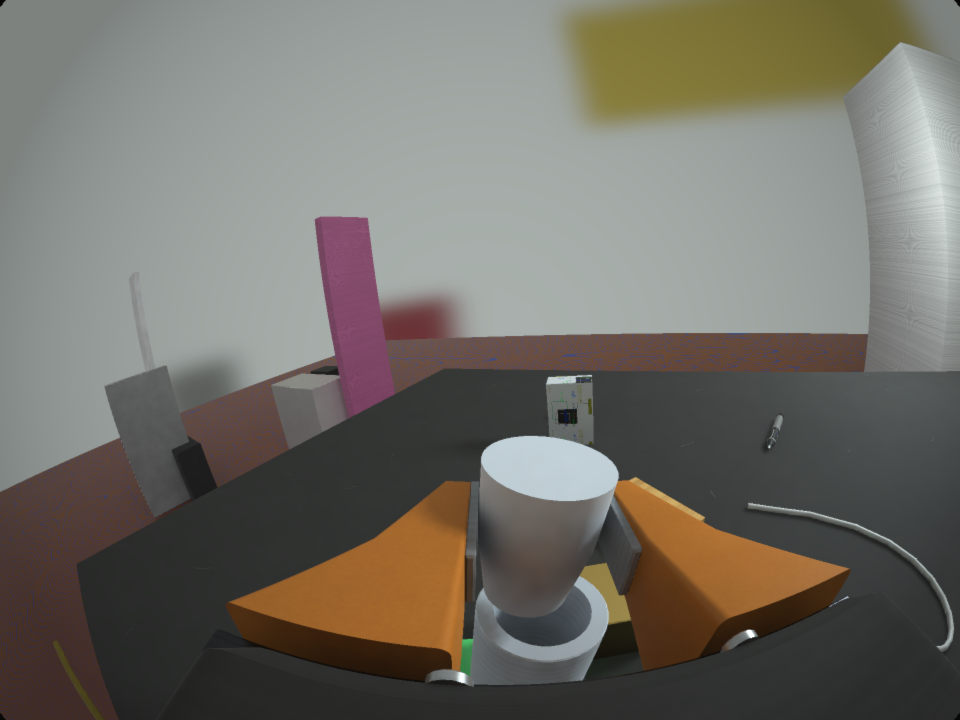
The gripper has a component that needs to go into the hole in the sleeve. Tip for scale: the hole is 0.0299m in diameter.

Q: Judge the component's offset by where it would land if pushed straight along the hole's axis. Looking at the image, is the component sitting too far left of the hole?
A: Yes
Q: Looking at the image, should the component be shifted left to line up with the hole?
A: No
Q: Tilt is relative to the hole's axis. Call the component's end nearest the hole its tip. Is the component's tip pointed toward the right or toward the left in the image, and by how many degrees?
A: Toward the left, 2°
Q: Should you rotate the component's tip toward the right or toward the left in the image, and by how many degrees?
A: Toward the right, 2°
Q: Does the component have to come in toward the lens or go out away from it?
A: out
